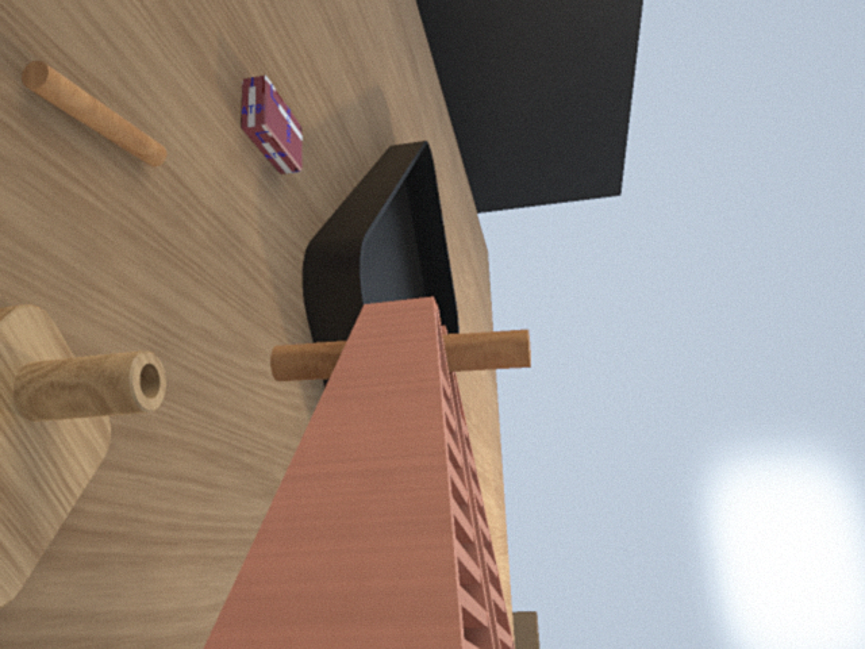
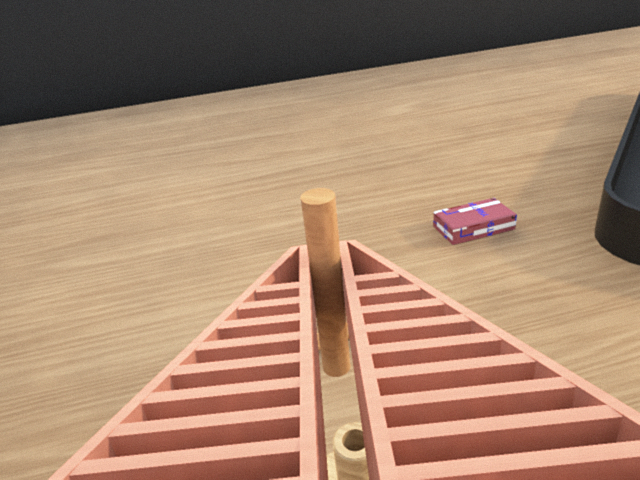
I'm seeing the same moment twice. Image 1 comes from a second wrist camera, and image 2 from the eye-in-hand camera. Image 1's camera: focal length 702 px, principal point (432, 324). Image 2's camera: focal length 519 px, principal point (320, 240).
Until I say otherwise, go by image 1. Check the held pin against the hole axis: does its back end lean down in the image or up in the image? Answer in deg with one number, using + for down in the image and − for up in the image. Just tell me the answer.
2
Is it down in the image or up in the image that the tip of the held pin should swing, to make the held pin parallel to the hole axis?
down
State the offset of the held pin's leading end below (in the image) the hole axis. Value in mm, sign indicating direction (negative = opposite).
-1.0
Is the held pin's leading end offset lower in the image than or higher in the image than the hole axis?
higher
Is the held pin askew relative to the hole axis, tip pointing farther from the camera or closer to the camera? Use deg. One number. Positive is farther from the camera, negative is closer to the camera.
1
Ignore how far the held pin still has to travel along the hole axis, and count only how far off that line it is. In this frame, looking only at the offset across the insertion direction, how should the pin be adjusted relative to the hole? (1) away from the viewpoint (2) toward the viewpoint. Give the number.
1
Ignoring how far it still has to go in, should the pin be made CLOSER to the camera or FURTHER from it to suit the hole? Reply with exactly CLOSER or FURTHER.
FURTHER
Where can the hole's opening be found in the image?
(150, 381)
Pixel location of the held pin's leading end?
(277, 363)
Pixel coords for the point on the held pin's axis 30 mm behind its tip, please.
(466, 352)
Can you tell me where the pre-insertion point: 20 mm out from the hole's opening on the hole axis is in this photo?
(263, 370)
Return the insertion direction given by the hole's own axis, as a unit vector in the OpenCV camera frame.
[-0.98, 0.10, 0.17]
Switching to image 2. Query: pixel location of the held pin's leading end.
(336, 366)
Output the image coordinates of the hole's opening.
(355, 440)
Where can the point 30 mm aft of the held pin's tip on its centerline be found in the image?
(323, 243)
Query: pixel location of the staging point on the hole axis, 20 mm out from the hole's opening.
(349, 376)
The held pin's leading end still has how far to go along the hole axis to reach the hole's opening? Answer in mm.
23.4 mm
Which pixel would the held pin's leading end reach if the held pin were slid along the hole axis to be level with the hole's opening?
(344, 441)
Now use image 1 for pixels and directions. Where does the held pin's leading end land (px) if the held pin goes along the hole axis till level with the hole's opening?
(142, 376)
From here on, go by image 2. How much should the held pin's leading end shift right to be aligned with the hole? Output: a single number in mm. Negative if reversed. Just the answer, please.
2.4
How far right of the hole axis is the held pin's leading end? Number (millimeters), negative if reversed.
-2.4
